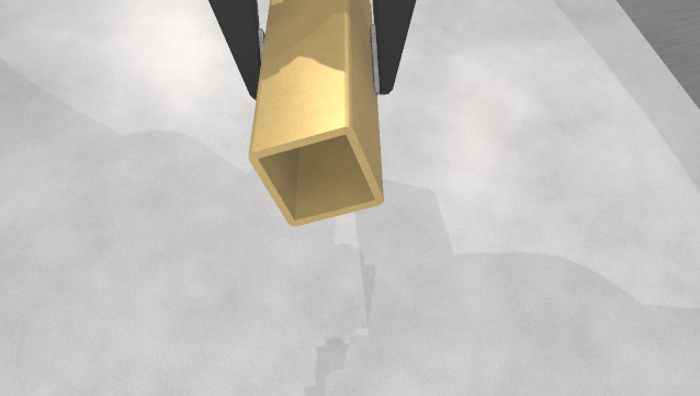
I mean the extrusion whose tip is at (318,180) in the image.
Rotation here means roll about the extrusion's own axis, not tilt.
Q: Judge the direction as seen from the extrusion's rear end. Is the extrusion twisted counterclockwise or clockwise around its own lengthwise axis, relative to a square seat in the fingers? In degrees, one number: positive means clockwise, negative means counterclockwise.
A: 17
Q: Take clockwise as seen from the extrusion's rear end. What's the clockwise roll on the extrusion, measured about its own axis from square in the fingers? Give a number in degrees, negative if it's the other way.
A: 17
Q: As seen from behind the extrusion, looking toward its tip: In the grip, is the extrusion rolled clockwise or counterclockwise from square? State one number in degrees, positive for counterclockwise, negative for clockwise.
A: -17
